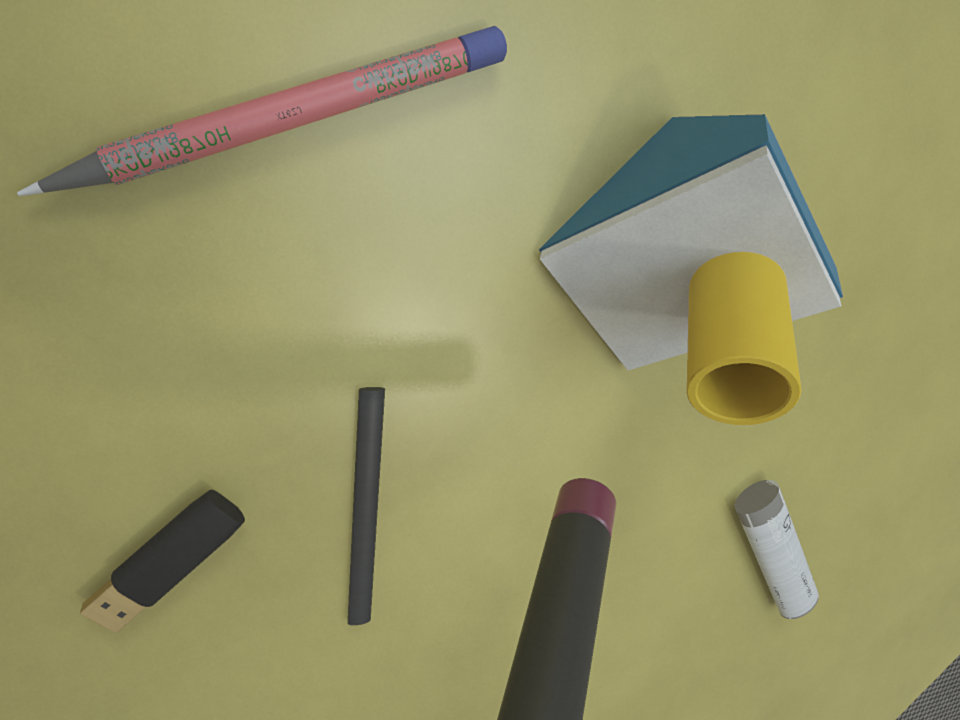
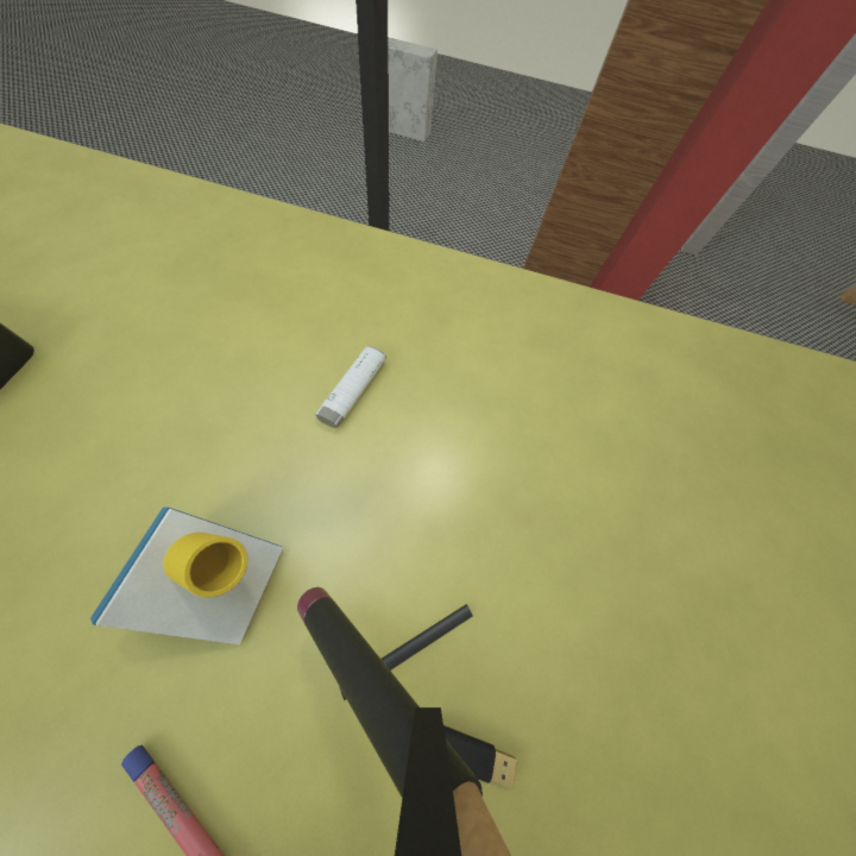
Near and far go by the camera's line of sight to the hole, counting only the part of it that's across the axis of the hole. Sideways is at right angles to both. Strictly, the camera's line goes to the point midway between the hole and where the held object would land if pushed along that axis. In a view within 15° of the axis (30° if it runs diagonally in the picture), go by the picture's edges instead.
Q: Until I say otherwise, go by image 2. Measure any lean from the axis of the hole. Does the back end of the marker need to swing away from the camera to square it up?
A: Yes

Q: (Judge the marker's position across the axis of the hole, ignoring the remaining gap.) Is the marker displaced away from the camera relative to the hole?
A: Yes

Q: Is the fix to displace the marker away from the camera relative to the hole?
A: No

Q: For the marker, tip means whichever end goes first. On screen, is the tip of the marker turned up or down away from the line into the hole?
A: up
